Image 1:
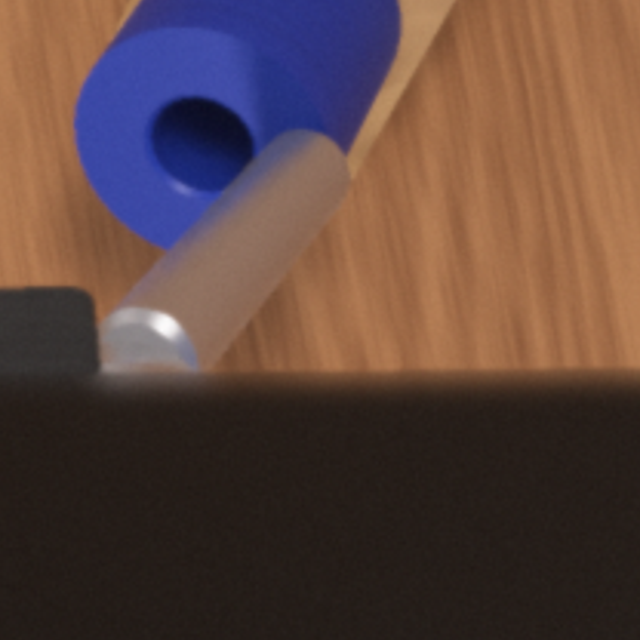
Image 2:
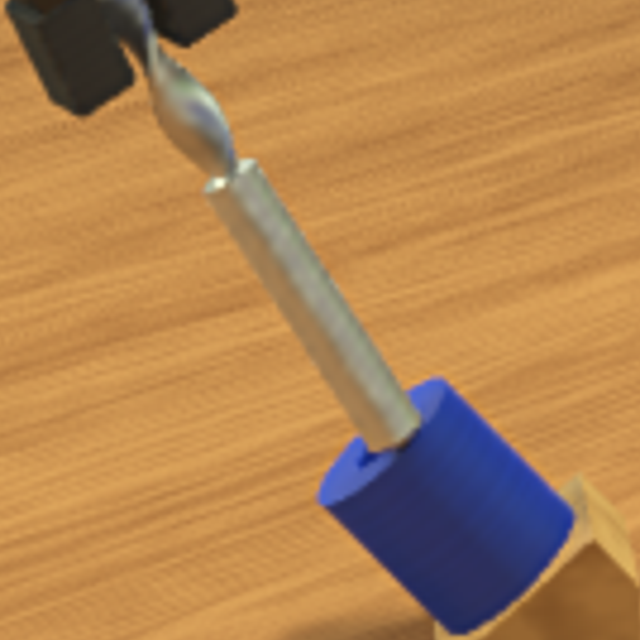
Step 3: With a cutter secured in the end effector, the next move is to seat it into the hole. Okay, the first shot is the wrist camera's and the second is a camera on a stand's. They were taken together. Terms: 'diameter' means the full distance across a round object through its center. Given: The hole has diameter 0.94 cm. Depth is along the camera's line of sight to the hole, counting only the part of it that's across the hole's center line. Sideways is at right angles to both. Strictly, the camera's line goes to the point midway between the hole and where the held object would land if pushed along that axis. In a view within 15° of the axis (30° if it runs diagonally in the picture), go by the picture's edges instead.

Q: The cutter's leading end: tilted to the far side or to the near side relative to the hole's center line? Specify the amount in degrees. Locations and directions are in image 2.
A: Near side, 4°
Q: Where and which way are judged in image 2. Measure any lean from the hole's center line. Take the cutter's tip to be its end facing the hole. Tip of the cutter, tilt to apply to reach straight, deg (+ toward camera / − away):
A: -4°
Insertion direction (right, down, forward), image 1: [0.34, -0.56, 0.76]
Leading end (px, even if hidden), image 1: (306, 171)
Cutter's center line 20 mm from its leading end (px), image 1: (237, 252)
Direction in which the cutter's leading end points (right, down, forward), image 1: [0.36, -0.38, 0.85]
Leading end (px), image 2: (400, 440)
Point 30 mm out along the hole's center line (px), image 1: (86, 339)
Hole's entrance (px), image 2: (382, 440)
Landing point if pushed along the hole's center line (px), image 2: (404, 444)
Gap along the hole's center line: 0.8 mm
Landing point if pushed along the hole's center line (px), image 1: (309, 167)
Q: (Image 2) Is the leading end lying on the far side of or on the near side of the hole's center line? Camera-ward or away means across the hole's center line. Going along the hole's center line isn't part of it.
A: Near side
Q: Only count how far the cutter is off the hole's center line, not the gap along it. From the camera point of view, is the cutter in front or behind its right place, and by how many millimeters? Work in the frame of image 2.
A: In front, 9.6 mm
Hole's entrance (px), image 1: (200, 148)
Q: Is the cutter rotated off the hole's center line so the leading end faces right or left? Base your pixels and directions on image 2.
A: Left
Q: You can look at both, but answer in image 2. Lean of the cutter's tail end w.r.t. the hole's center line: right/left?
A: Right
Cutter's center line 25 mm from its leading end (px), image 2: (299, 285)
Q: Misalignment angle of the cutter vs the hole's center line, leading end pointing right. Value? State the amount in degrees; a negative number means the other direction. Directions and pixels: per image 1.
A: 6
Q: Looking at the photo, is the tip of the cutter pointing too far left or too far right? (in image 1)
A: It's pointing too far right.
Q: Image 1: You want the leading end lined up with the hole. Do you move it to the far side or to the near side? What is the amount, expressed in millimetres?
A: Far side, 3.8 mm
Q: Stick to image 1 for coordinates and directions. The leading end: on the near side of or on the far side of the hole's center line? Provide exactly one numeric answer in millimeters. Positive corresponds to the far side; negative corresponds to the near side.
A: -3.8
